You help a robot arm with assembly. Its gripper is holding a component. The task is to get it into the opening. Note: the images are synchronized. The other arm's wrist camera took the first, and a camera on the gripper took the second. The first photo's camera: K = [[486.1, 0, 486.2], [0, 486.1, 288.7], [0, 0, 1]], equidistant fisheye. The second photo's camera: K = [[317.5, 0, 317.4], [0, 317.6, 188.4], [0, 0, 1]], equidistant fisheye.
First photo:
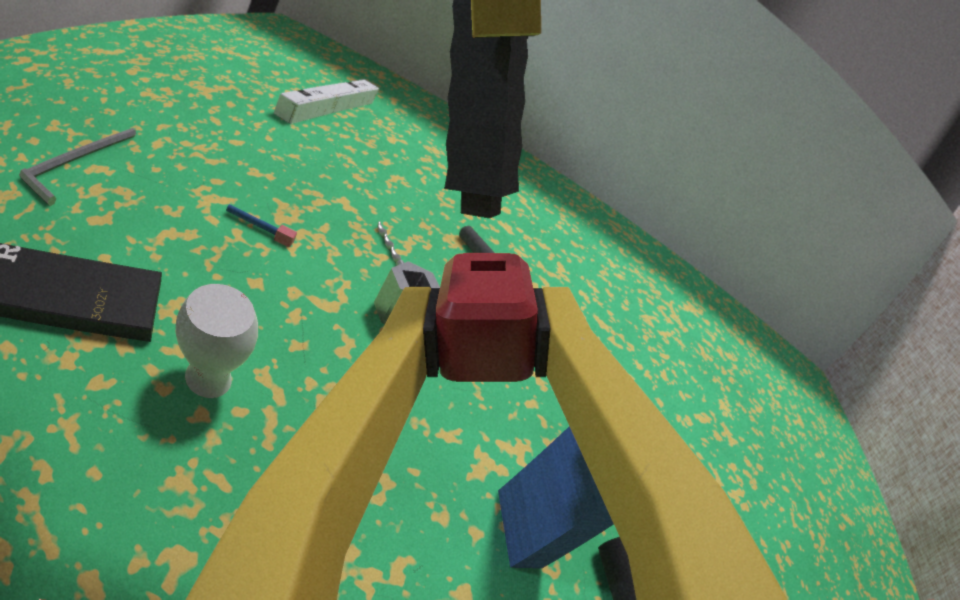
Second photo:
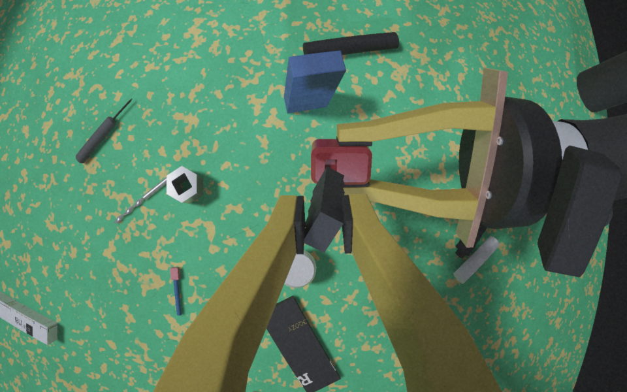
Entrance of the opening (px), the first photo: [488, 265]
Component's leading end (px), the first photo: [480, 214]
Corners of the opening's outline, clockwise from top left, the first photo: [470, 260], [505, 260], [506, 270], [470, 270]
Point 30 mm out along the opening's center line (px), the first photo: [488, 137]
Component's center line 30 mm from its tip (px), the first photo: [487, 81]
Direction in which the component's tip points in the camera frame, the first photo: [-0.05, 0.93, 0.37]
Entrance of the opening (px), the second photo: [330, 167]
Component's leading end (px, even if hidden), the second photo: [328, 179]
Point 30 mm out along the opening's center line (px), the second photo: [333, 192]
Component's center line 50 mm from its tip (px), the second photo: [322, 230]
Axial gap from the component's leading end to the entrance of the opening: 12.1 mm
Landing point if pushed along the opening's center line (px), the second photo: [328, 170]
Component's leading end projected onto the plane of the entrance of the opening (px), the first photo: [480, 263]

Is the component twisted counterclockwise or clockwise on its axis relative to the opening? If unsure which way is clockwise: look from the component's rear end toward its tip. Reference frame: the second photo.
Clockwise

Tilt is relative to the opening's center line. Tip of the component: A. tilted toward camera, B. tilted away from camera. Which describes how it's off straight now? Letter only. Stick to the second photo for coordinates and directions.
B

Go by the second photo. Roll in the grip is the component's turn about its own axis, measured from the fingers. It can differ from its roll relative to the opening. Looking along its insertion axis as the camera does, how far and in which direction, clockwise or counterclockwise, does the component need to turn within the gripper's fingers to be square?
It needs to turn 29° counterclockwise in the fingers.

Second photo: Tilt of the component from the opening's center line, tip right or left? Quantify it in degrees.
Right, 3°

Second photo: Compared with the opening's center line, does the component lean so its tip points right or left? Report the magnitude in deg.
Right, 3°

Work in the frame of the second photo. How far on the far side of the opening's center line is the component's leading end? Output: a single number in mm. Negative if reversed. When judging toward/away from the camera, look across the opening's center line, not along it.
1.6

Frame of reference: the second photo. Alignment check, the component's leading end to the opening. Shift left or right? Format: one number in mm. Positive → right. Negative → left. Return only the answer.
1.6

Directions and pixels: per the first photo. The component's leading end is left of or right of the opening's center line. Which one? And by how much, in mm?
Left, 1.7 mm

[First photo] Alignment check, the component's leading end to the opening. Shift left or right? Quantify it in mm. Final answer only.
Right, 1.7 mm
